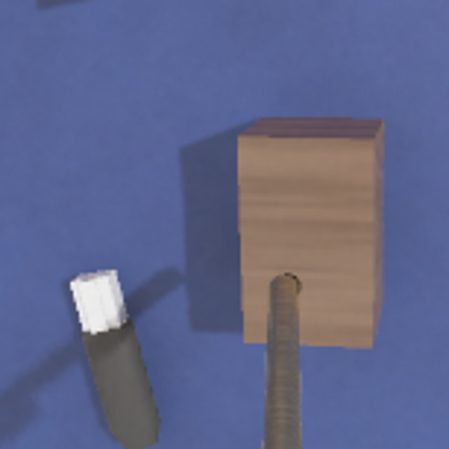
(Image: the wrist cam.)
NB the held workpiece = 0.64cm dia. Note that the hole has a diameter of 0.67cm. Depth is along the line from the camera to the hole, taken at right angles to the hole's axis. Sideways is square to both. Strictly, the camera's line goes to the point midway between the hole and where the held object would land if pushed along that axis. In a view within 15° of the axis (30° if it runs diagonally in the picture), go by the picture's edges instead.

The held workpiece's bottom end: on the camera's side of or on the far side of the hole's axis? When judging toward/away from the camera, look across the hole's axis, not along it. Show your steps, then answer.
Tip at [283, 288], hole at [287, 286]
Gap along the axis ≈ 24.9 mm
Pushed straight in, it lands at [301, 254]
Its miss has a component of 34.6 px towards the camera
Scale that way ≈ 3.88 px/mm
Offset = 34.6 / 3.88 = 8.9 mm
So: camera's side

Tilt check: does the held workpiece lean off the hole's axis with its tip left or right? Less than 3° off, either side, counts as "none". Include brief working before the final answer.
Tip at [283, 288]
50 mm back along its center line: [282, 418]
If it were straight, that would be at [233, 384]
The difference has a component of 60.1 px right
At about 5.9 px/mm, that's 60.1 / 5.9 = 10.2 mm
Its back end leans asin(10.2 / 50) = 12° that way, so its tip points left
So: left

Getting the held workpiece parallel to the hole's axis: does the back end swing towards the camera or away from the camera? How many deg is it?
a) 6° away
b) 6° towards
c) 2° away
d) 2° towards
d
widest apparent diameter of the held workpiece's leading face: 29 px
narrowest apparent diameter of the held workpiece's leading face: 26 px
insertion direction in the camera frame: [0.05, -0.27, 0.96]
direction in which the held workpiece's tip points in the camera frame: [-0.11, -0.39, 0.91]
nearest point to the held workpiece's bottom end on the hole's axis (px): [268, 323]
